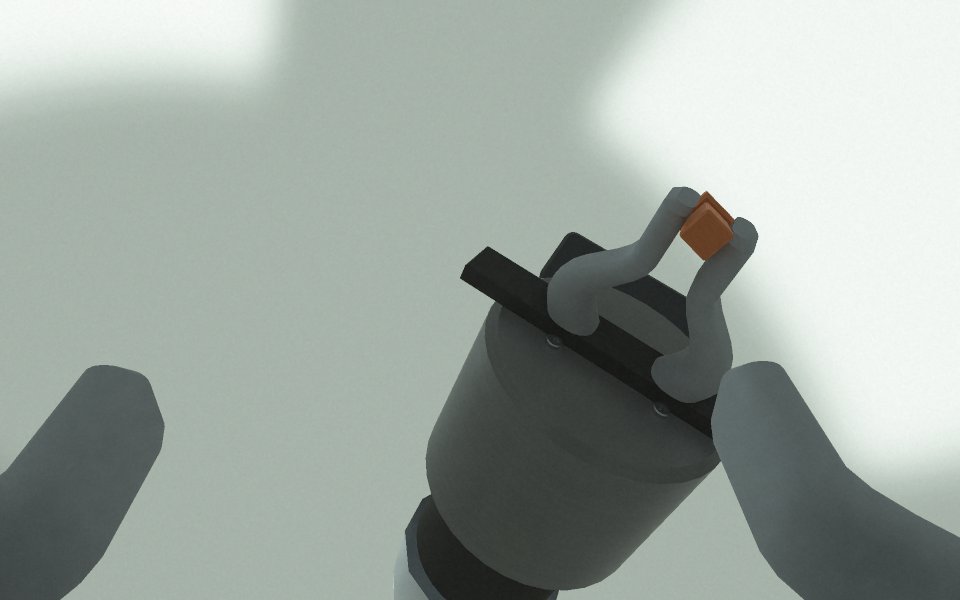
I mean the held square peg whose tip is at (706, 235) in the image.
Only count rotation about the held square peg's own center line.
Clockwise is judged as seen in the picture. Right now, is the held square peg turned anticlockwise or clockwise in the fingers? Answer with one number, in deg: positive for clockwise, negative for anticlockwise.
+16

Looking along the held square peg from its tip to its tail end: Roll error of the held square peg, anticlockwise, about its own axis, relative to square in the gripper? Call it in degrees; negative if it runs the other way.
-16

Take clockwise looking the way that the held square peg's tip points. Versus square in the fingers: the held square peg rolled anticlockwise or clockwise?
anticlockwise
